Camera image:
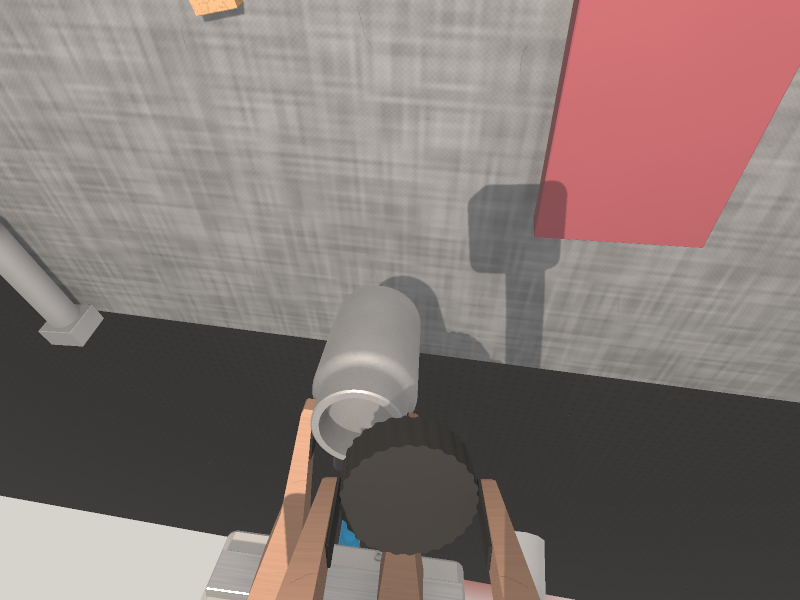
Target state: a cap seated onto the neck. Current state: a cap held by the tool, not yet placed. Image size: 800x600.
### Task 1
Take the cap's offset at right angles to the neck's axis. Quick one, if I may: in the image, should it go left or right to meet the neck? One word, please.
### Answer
left
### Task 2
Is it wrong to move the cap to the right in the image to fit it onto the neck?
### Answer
Yes
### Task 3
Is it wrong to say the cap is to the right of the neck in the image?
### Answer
No
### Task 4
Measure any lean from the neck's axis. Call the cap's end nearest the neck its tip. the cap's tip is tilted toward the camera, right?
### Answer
no
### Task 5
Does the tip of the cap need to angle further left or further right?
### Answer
Further right
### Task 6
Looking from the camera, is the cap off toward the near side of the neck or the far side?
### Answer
Near side
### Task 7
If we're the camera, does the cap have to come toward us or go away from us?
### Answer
away from us
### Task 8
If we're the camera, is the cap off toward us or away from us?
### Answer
toward us
